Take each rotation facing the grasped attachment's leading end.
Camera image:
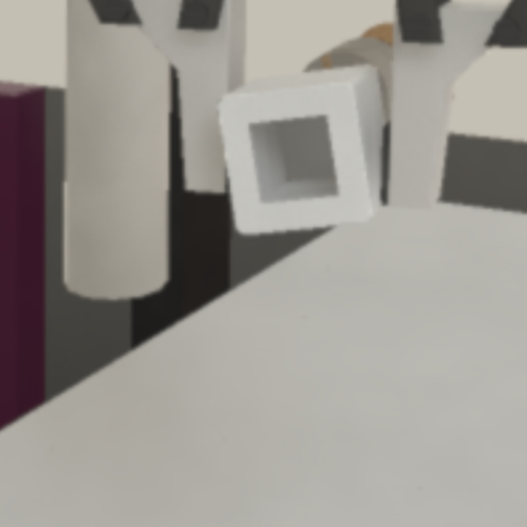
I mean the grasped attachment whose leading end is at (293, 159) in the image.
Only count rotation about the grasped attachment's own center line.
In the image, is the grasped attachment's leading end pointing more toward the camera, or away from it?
toward
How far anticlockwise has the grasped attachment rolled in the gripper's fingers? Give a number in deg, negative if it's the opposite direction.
10.3
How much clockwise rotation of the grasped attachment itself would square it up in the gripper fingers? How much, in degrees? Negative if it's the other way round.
10.3
